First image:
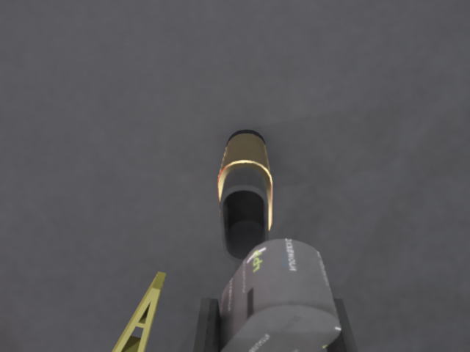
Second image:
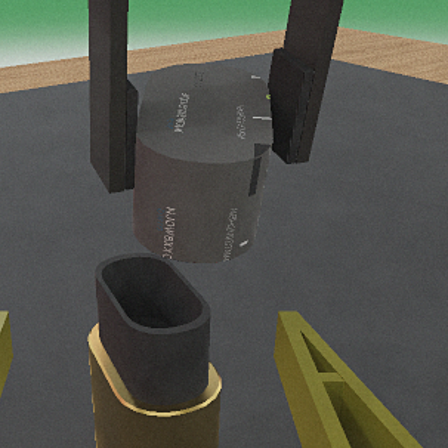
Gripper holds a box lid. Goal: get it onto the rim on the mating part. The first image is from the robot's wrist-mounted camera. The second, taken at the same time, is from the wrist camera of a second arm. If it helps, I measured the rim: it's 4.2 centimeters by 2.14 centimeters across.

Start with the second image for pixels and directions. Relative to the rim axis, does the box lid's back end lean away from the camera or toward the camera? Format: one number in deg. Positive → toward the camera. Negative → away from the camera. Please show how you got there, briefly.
Leading end at (196, 201)
20 mm back along its center line: (204, 119)
If it were straight, that would be at (197, 113)
The difference has a component of 4.5 px toward the camera
At about 1.3 px/mm, that's 4.5 / 1.3 = 3.5 mm
Its back end leans asin(3.5 / 20) = 10° that way, so its leading end points away from the camera
=> 10
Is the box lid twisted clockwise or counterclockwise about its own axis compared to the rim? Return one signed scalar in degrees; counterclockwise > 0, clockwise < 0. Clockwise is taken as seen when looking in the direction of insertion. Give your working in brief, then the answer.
Across its leading end, its midline runs from (138, 195) to (254, 206)
Matched to the rim, that would run from (141, 210) to (248, 192)
So it's rolled about 26° clockwise
=> -26
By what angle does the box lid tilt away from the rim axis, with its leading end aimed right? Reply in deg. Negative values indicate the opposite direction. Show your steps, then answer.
Leading end at (196, 201)
20 mm back along its center line: (204, 119)
If it were straight, that would be at (197, 113)
The difference has a component of 6.4 px right
At about 4.73 px/mm, that's 6.4 / 4.73 = 1.4 mm
Its back end leans asin(1.4 / 20) = 4° that way, so its leading end points left
=> -4
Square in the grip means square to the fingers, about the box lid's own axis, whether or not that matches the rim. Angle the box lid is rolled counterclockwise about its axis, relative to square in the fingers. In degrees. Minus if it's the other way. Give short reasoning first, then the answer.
Across its leading end, its midline runs from (138, 195) to (254, 206)
Square in the fingers, that would run from (141, 210) to (248, 192)
So it's rolled about 26° clockwise
=> -26
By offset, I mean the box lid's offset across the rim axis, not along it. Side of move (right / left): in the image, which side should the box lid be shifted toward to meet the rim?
Left
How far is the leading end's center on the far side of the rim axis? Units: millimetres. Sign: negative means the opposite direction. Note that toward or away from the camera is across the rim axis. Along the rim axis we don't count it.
-3.2
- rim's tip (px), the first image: (244, 227)
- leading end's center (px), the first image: (269, 281)
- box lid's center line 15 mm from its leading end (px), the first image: (271, 321)
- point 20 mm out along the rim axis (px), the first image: (244, 256)
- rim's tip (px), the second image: (149, 289)
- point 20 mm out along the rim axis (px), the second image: (148, 216)
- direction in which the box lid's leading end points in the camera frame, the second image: [-0.04, 0.77, 0.64]
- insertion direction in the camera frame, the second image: [0.02, 0.87, 0.50]
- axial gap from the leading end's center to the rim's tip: 25.1 mm
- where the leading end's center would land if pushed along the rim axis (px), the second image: (194, 295)
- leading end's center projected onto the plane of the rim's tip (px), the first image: (265, 240)
